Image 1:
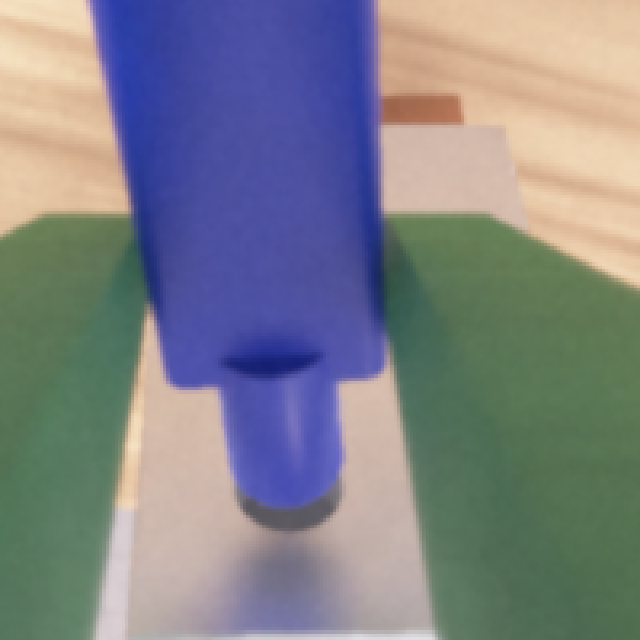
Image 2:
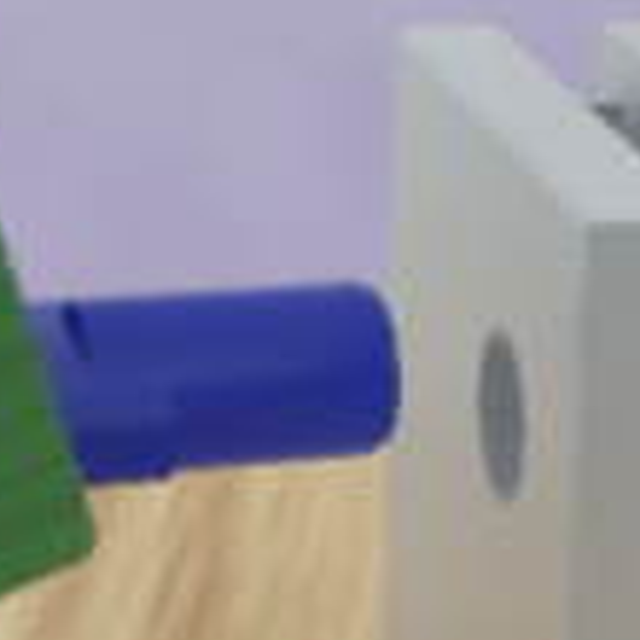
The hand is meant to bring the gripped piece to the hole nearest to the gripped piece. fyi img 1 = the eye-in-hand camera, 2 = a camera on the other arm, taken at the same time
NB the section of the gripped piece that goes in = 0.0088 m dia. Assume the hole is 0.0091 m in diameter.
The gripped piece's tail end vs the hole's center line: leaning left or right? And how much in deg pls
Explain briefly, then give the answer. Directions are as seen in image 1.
Tip at [287, 466]
30 mm back along its center line: [252, 166]
If it were straight, that would be at [293, 162]
The difference has a component of 40.2 px left
At about 16.24 px/mm, that's 40.2 / 16.24 = 2.5 mm
Its tail end leans asin(2.5 / 30) = 5° that way, so its tip points right
Final answer: left, 5°
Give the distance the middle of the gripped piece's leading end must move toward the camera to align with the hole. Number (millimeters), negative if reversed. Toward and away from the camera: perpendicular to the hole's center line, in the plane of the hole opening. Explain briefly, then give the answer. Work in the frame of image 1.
Image 1: tip at [287, 466], hole at [288, 486]
Image 2: tip at [376, 367], hole at [500, 416]
Let g be the gap along the axis, d the offset away from image 1's camera, and s the offset to the right in image 1
s ≈ -0.1 mm
In image 1 it looks 1.5 mm out along the axis: 0.6 g + 0.8 d = 1.5
In image 2 it looks 6.1 mm out along the axis: 0.97 g + 0.11 d + 0.24 s = 6.1
Solving: g = 6.7 mm, d = -3.1 mm
Final answer: -3.1
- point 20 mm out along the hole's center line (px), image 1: [291, 316]
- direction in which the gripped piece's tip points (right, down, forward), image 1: [0.08, 0.73, 0.68]
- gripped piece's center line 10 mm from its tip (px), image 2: [182, 382]
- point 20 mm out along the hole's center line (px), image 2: [112, 439]
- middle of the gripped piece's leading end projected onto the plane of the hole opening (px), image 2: [504, 360]
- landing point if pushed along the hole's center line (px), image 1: [286, 517]
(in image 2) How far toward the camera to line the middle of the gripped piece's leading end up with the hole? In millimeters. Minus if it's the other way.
-1.3
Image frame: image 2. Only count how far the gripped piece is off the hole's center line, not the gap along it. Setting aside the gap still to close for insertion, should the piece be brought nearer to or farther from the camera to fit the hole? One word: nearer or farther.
farther
